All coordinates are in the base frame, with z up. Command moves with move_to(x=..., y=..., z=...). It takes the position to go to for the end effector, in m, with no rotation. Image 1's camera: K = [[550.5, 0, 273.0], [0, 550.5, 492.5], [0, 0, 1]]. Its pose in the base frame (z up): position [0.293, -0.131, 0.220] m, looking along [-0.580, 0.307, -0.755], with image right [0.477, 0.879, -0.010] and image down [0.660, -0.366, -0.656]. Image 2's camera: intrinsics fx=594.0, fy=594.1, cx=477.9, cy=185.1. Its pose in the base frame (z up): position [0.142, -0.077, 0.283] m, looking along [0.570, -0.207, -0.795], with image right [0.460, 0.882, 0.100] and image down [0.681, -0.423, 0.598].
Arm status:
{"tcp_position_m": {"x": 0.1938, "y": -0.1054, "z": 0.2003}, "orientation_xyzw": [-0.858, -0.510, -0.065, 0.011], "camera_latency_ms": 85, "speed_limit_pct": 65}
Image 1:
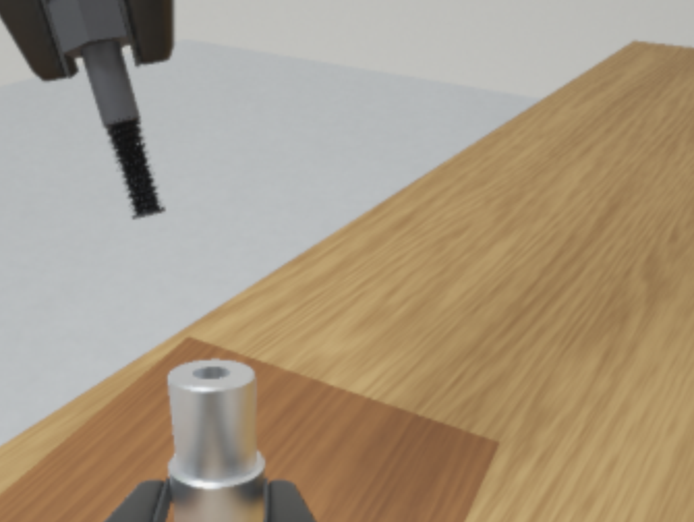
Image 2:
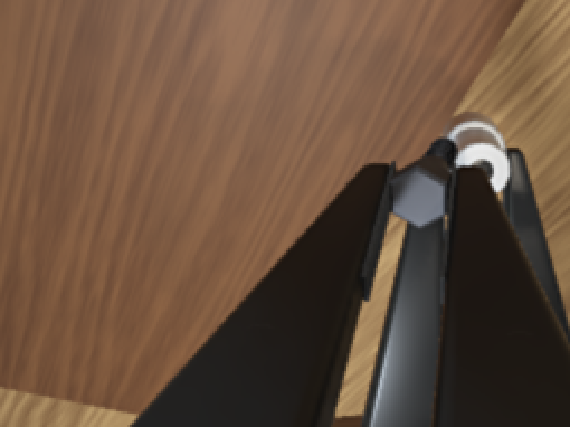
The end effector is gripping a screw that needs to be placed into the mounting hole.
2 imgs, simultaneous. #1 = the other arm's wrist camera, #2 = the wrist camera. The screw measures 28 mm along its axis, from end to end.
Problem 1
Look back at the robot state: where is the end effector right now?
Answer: {"x": 0.1938, "y": -0.1054, "z": 0.2003}
